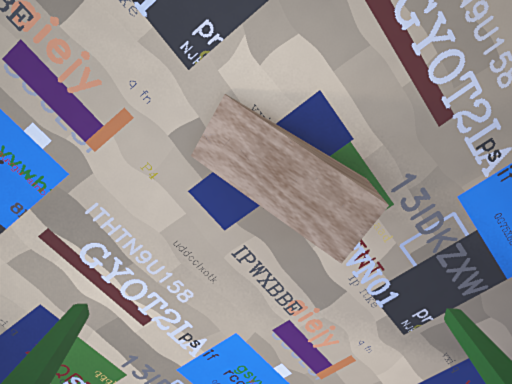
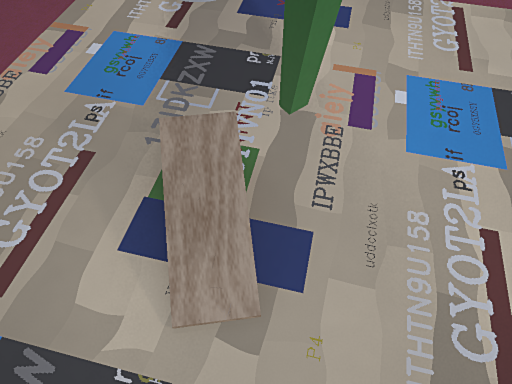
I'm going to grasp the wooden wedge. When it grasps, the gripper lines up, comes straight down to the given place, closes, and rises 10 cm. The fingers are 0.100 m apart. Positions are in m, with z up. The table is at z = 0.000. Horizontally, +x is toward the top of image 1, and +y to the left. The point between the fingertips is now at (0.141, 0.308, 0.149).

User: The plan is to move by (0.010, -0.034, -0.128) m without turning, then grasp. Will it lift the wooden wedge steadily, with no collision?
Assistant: No.

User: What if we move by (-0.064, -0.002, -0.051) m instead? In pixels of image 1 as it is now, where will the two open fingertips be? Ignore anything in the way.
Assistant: (162, 342) and (370, 344)

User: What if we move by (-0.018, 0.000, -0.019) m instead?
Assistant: (120, 313) and (408, 317)
